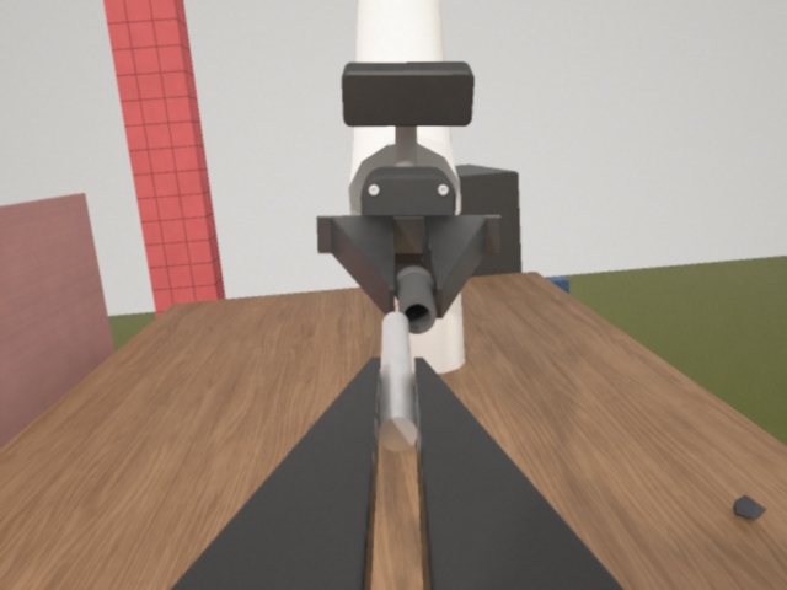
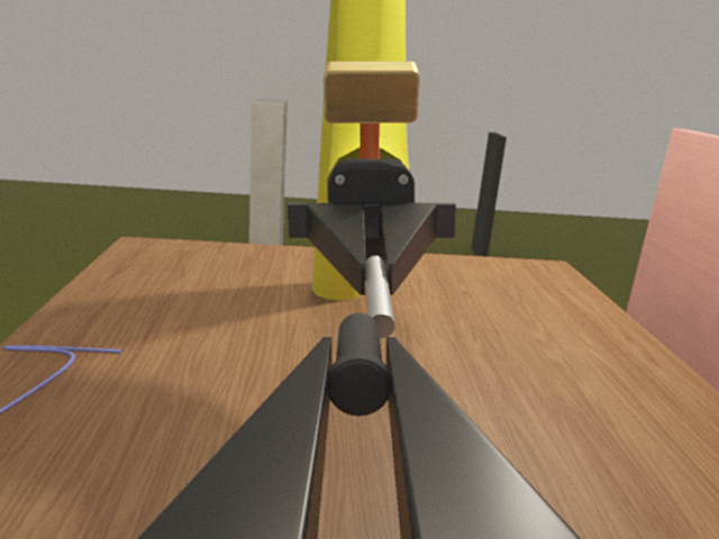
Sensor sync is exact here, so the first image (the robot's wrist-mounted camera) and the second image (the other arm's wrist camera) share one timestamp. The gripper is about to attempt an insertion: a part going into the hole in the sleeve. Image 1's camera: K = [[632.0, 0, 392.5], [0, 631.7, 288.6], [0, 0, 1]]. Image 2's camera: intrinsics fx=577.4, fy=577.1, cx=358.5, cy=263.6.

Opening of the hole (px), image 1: (417, 316)
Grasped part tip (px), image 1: (395, 324)
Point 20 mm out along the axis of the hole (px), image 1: (419, 340)
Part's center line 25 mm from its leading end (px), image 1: (396, 356)
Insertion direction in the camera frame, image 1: [0.00, -0.29, 0.96]
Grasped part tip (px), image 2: (381, 326)
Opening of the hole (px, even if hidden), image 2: (359, 332)
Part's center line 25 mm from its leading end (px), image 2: (378, 298)
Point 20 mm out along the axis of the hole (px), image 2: (359, 307)
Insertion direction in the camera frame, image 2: [0.00, 0.27, -0.96]
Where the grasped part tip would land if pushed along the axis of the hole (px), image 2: (382, 333)
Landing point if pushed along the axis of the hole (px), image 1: (395, 318)
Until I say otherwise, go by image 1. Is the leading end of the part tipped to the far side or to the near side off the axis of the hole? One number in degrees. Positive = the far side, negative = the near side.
0
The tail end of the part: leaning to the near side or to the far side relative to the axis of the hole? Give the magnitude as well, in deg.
0 degrees
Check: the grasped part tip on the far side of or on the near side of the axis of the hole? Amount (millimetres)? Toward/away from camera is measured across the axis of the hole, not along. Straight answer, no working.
Far side, 0.1 mm
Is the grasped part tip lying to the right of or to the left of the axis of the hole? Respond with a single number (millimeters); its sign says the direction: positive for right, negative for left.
-6.7
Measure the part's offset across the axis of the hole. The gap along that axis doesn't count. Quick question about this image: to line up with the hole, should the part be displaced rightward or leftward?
It should be displaced rightward.
